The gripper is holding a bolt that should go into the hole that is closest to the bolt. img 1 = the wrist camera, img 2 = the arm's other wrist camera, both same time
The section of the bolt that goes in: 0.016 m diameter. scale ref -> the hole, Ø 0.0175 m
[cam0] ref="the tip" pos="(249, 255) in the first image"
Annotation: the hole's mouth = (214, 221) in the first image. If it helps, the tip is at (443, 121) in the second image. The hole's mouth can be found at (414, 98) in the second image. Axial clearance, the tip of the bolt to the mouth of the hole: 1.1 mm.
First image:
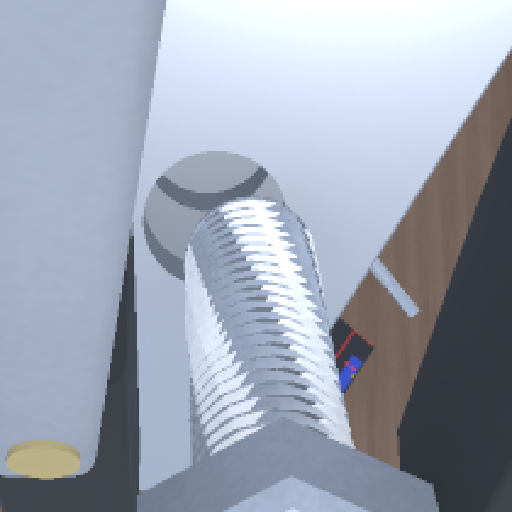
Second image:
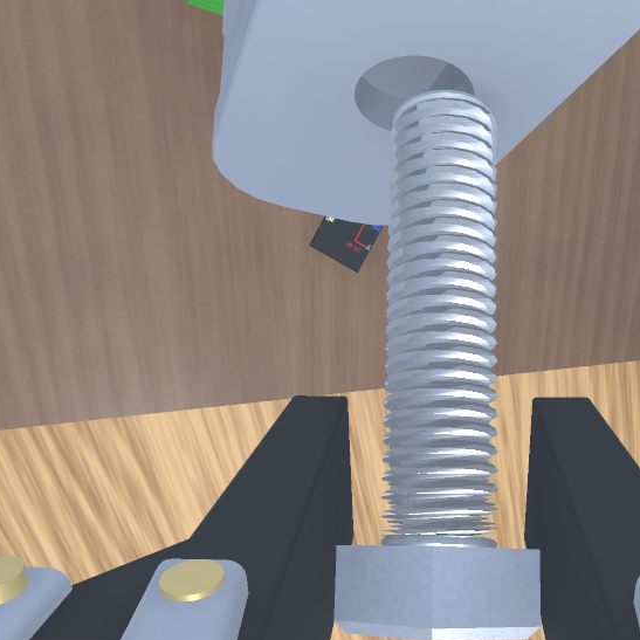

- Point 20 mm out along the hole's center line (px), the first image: (219, 294)
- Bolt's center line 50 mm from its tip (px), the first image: (273, 477)
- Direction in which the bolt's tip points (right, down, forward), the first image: [0.01, -0.59, 0.80]
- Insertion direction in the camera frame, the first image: [0.01, -0.59, 0.80]
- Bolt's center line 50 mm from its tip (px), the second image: (439, 449)
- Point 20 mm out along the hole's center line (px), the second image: (411, 225)
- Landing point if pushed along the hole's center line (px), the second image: (443, 114)
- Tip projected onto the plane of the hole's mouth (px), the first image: (248, 251)
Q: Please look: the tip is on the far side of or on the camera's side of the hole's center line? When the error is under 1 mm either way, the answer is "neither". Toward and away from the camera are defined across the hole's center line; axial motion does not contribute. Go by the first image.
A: Far side
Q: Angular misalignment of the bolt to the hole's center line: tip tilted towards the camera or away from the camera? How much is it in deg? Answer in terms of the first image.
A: 0°
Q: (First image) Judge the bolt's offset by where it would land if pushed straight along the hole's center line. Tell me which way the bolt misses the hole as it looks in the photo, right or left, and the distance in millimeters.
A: Right, 4 millimeters
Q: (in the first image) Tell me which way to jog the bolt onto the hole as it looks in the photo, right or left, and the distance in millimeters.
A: Left, 4 millimeters
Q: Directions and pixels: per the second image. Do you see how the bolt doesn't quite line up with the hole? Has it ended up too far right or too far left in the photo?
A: It's ended up too far right.
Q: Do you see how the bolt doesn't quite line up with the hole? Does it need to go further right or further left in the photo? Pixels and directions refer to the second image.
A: It needs to go further left.
